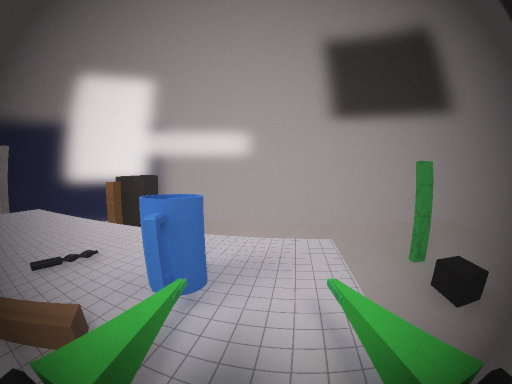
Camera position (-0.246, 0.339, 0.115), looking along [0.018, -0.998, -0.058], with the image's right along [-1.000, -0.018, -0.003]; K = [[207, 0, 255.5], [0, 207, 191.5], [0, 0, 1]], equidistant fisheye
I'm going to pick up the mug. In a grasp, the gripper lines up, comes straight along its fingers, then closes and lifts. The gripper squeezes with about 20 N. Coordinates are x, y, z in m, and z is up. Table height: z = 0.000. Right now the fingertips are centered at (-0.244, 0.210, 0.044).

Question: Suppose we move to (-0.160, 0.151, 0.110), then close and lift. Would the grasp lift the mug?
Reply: No.

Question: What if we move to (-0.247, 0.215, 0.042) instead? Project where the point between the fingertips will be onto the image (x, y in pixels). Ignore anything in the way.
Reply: (261, 290)

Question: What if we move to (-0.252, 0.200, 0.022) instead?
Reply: (267, 302)
